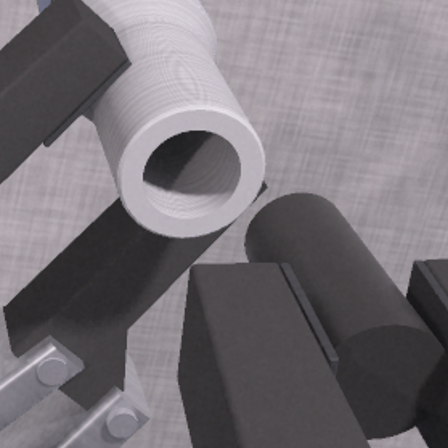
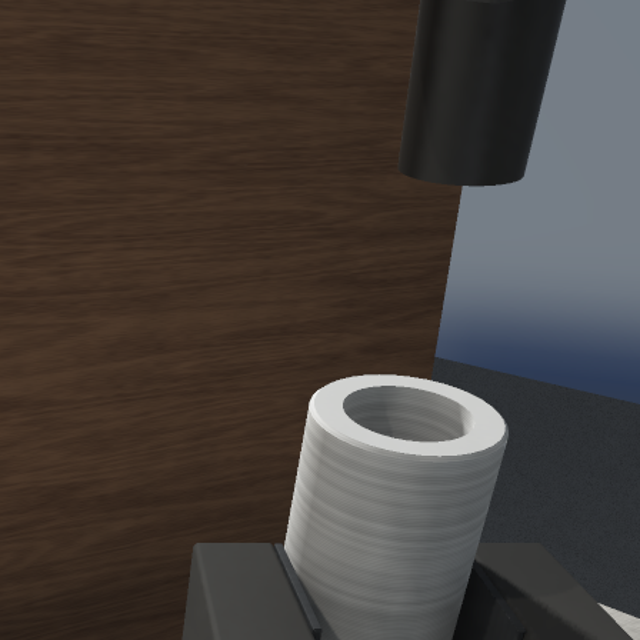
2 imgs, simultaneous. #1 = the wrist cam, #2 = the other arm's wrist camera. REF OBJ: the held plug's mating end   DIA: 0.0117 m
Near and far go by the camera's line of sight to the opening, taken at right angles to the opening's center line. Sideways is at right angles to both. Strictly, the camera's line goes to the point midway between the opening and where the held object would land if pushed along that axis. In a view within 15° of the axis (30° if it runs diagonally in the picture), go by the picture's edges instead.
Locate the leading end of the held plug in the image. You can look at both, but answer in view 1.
[294, 238]
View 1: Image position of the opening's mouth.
[191, 175]
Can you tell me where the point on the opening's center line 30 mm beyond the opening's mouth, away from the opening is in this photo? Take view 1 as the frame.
[251, 303]
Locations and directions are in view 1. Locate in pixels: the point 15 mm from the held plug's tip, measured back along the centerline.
[336, 307]
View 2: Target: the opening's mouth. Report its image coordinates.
[407, 412]
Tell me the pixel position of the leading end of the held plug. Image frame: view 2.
[459, 170]
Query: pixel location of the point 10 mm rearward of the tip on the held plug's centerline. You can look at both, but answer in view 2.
[481, 56]
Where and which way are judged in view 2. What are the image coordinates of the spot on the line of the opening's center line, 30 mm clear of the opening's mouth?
[479, 93]
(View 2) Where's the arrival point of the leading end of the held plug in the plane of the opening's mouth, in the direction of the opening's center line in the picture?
[412, 383]
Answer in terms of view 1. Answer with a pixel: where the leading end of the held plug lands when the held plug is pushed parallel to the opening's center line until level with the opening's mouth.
[246, 151]
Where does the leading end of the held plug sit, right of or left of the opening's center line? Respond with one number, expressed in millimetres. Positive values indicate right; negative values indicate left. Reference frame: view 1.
7.1
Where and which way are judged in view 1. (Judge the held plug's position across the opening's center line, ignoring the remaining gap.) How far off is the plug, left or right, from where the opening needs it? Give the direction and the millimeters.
7.1 mm right
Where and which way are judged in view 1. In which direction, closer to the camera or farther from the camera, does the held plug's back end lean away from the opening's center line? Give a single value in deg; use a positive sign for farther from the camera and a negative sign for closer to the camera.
-2
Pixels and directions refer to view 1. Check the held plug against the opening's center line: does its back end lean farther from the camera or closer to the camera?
Closer
